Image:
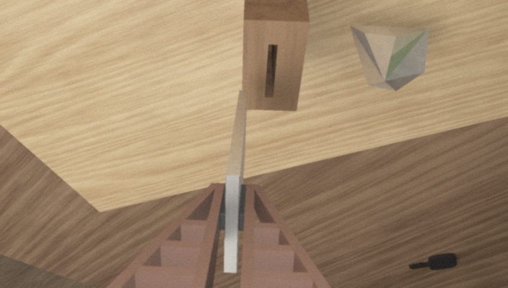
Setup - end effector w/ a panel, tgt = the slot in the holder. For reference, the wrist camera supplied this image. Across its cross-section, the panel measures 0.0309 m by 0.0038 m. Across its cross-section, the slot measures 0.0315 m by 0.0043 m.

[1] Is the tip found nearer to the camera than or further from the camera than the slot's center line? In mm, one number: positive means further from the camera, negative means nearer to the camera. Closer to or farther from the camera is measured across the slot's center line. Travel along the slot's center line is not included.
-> +16.2
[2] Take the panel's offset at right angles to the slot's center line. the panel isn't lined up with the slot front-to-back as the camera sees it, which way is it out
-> back, away from the camera
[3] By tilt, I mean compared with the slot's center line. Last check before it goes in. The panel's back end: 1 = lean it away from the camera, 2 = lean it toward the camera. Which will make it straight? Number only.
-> 1
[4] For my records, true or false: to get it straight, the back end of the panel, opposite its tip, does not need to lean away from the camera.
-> False
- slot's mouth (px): (270, 72)
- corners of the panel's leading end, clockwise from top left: (239, 90), (247, 90), (245, 152), (237, 151)
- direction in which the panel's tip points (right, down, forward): [0.01, -0.36, 0.93]
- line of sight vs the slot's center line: 38 deg
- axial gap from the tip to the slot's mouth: 17.1 mm
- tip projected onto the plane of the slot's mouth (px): (243, 98)
